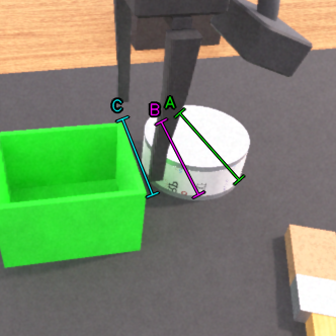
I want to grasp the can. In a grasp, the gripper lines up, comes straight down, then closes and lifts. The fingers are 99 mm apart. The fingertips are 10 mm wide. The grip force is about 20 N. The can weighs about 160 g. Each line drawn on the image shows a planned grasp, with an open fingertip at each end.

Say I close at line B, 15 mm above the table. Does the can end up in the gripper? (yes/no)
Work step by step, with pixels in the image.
Open fingertips: [161, 121] and [198, 194]
Way in: clear.
The fingers overlap it by 20 mm from their tips.
Width at the pads: 81 mm
Once gripped, the pads press on it about 10° from head-on.
Weight: about 160 g
Center of mass: [193, 150], 14 mm horizontally from the middle of where it's gripped
The pads can hold that.
Answer: yes
